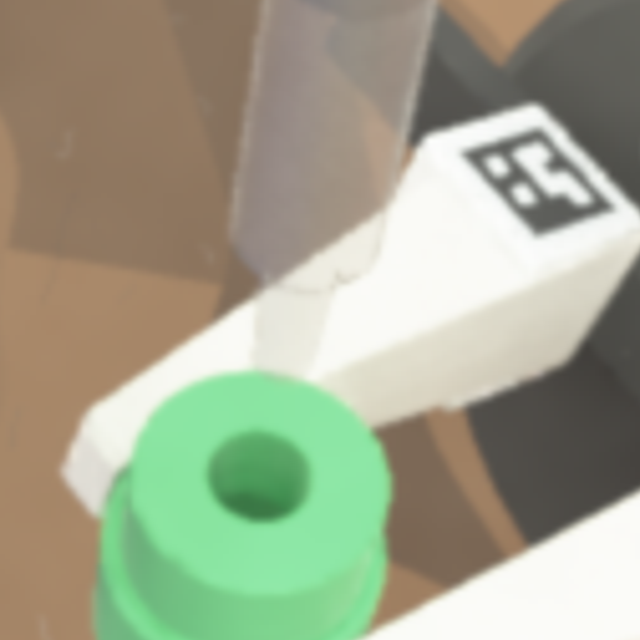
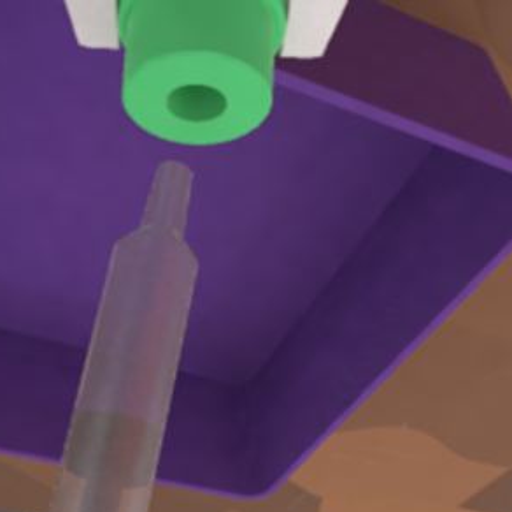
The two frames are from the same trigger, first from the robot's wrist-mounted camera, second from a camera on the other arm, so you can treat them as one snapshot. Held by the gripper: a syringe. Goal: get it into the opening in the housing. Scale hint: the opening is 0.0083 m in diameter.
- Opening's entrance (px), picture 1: (259, 476)
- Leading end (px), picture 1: (282, 361)
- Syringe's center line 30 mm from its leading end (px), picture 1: (342, 35)
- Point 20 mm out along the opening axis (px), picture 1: (292, 328)
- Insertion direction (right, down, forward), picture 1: [-0.12, 0.50, 0.86]
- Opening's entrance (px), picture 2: (196, 103)
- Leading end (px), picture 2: (174, 172)
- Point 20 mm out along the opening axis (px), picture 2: (187, 241)
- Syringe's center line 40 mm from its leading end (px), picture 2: (108, 466)
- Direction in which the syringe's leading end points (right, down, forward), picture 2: [0.20, -0.93, 0.31]
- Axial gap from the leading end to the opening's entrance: 11.5 mm
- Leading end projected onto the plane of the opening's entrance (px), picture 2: (180, 93)
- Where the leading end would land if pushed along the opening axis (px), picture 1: (264, 443)
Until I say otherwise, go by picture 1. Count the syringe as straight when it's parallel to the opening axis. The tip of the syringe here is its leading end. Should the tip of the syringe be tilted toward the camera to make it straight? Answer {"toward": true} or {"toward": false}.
{"toward": false}
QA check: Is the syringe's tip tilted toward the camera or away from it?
The tip is tilted 9° toward the camera.
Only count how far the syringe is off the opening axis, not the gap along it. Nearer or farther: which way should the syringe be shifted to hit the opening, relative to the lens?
Nearer
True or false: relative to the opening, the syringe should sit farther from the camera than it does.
False
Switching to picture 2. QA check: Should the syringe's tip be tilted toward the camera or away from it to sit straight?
The tip should be tilted 6° toward the camera.
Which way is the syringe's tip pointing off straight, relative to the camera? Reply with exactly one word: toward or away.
away
